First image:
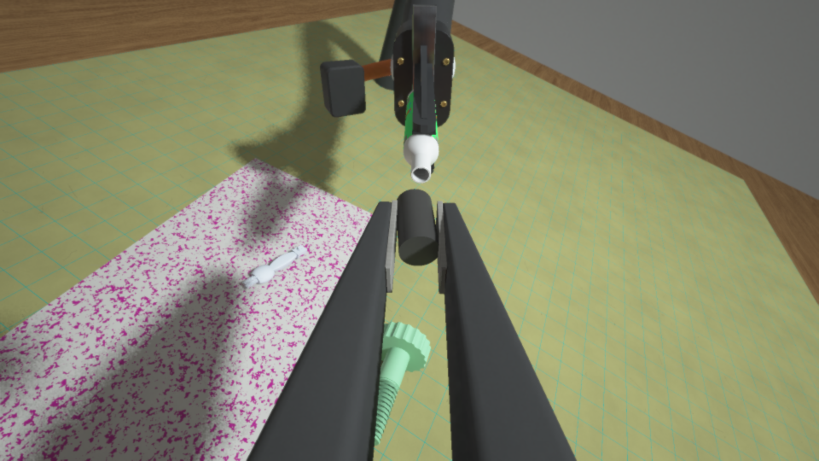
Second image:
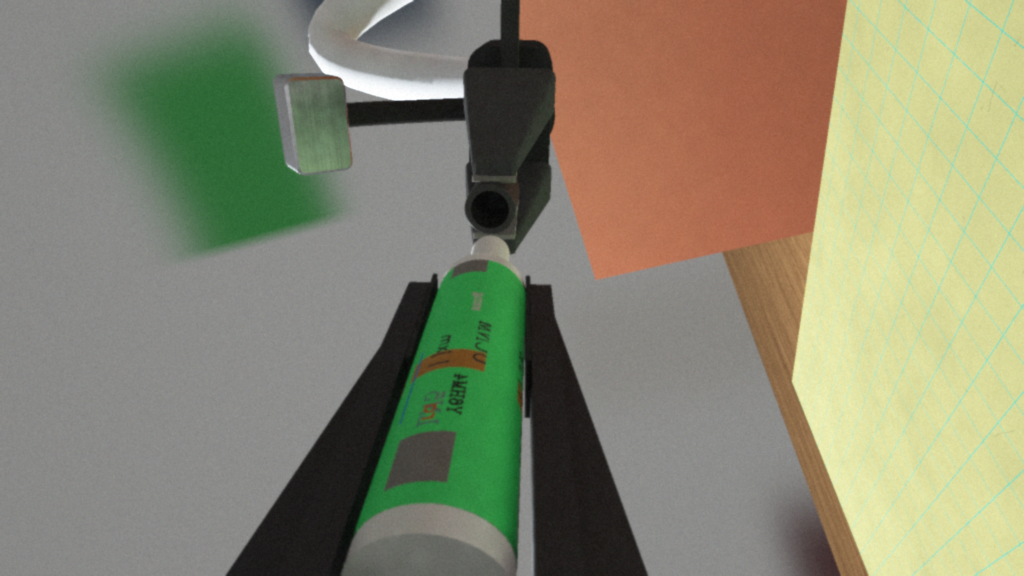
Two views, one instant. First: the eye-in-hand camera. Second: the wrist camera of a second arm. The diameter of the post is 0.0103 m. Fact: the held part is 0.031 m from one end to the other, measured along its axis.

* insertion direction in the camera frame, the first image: [0.02, -0.62, 0.78]
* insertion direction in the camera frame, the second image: [-0.04, 0.45, -0.89]
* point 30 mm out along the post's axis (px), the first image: (420, 211)
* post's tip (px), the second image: (490, 253)
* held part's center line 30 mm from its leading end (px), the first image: (419, 250)
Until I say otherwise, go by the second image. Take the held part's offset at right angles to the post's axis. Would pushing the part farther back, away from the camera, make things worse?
No
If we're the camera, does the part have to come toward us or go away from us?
away from us
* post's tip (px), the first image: (420, 175)
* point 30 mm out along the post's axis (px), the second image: (497, 216)
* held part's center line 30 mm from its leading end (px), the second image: (497, 190)
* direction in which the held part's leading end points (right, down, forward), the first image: [-0.07, -0.63, 0.77]
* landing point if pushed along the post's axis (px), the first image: (414, 171)
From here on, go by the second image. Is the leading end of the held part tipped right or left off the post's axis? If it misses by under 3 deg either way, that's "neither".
neither
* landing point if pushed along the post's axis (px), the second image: (482, 241)
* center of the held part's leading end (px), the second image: (489, 209)
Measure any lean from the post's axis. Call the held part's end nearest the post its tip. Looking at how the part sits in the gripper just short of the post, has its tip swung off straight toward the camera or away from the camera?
Its tip has swung 5° toward the camera.
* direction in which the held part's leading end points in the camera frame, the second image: [-0.05, 0.36, -0.93]
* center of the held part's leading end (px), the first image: (413, 203)
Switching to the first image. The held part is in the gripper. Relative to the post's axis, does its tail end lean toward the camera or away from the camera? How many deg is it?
away, 1 deg
